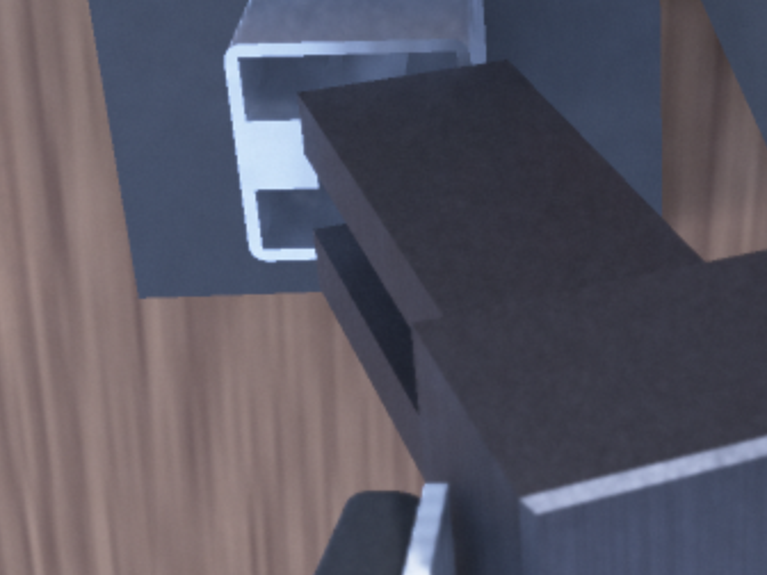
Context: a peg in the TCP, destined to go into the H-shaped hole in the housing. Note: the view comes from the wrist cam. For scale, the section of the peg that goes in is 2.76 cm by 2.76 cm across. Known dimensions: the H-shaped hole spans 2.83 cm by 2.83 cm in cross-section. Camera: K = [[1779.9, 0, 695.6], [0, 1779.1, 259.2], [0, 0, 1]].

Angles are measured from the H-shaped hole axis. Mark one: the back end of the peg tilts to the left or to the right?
right
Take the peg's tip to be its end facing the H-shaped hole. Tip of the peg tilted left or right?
Left
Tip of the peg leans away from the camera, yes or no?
Yes
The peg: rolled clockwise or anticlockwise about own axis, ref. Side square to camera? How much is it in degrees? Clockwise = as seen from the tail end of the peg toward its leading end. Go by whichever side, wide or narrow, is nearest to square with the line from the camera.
28.1° clockwise
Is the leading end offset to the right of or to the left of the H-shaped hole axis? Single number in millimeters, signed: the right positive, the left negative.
8
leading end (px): (412, 174)
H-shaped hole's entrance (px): (357, 152)
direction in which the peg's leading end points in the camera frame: [-0.41, -0.42, 0.81]
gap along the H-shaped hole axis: 6 mm
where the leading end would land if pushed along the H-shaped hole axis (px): (415, 154)
